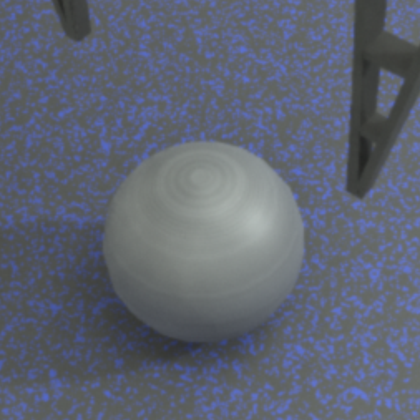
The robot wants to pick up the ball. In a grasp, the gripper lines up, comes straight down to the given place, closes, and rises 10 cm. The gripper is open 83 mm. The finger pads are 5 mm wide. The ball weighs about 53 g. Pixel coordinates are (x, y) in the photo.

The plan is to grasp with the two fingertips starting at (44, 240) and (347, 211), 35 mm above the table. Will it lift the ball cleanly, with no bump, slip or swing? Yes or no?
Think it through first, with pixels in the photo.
Way in: clear.
The fingers overlap it by 21 mm from their tips.
Width at the pads: 53 mm
Once gripped, the pads press on it about 10° from head-on.
Weight: about 53 g
Center of mass: (204, 241), 0 mm horizontally from the middle of where it's gripped
The pads can hold that.
Answer: Yes
